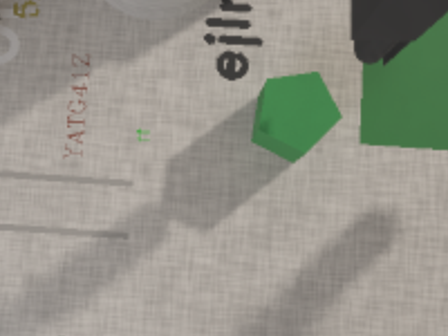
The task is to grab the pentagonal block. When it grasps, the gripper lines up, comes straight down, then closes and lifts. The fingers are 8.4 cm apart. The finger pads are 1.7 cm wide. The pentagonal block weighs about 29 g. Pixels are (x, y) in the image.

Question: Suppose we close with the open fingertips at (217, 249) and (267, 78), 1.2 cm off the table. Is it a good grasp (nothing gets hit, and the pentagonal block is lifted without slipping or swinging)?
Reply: No
